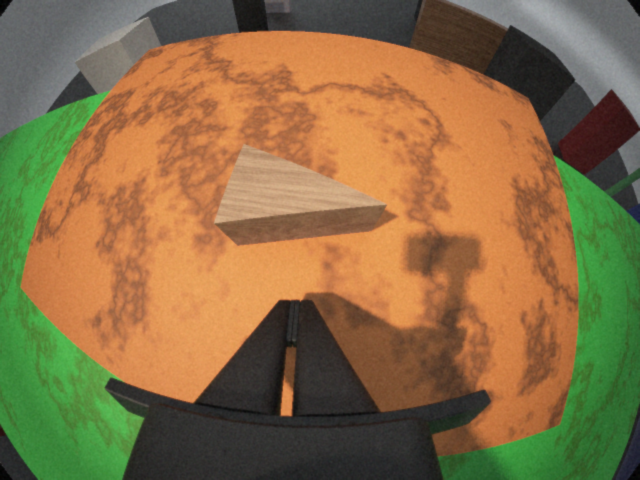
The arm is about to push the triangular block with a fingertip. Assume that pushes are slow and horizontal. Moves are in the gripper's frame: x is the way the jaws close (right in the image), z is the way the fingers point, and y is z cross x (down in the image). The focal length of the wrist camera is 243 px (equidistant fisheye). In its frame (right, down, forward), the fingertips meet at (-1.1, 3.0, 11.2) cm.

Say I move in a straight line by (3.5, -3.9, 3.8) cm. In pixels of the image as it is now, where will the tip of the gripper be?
(362, 198)

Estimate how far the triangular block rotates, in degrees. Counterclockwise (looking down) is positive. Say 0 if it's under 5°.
17
